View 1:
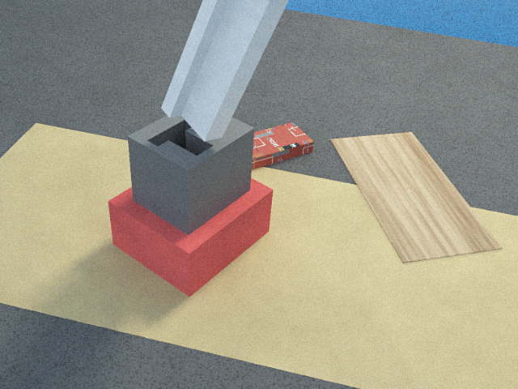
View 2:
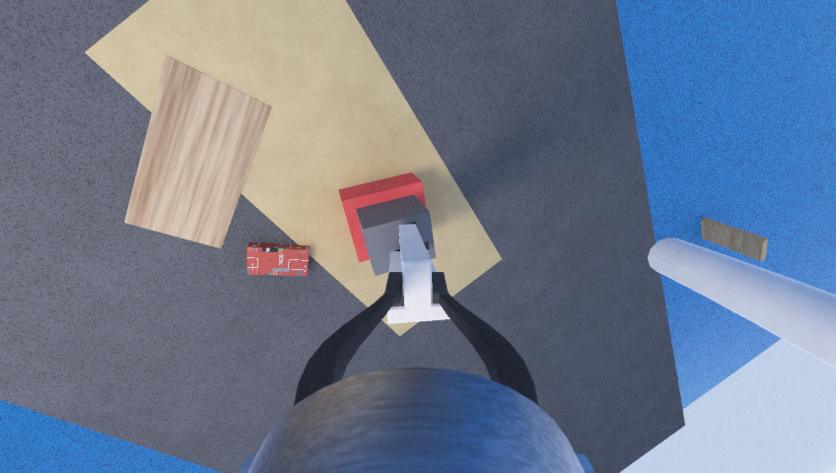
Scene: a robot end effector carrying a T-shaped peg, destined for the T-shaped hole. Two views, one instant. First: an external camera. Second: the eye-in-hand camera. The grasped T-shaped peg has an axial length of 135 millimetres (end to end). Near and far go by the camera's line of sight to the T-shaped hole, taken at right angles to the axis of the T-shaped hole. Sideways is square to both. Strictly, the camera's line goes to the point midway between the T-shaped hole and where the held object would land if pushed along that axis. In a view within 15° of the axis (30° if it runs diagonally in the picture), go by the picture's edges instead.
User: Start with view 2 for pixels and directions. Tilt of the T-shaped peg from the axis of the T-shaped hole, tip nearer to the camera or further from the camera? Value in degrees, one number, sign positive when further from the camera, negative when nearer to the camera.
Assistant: 19
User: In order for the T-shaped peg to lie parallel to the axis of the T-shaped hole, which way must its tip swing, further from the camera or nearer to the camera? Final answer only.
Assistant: nearer
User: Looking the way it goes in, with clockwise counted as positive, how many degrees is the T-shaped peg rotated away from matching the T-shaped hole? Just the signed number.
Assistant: +9
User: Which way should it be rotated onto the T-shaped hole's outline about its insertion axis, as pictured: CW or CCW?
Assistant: CCW
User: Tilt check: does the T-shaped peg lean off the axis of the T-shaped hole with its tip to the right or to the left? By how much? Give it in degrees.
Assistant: 4 degrees right
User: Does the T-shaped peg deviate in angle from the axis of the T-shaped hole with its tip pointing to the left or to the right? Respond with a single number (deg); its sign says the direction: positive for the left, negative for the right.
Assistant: -4
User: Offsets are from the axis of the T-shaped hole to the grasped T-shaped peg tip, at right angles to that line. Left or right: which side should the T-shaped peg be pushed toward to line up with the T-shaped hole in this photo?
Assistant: right
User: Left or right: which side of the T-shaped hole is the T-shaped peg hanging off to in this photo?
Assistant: left
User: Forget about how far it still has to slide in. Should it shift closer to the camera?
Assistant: No
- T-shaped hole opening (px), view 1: [185, 139]
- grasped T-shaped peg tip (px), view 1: [196, 123]
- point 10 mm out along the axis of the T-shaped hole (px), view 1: [185, 127]
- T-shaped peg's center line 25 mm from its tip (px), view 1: [209, 94]
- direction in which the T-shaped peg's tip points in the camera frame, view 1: [-0.40, 0.69, 0.60]
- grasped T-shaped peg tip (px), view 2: [408, 242]
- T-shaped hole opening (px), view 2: [411, 239]
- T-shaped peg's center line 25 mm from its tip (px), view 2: [409, 248]
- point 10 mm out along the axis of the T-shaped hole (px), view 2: [413, 243]
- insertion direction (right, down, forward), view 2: [-0.30, -0.42, 0.85]
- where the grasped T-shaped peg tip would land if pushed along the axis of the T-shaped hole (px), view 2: [404, 236]
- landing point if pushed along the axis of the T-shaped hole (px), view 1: [196, 139]
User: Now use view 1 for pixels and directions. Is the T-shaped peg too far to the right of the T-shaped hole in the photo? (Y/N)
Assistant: Y
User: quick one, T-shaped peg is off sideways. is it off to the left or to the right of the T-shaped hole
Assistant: to the right
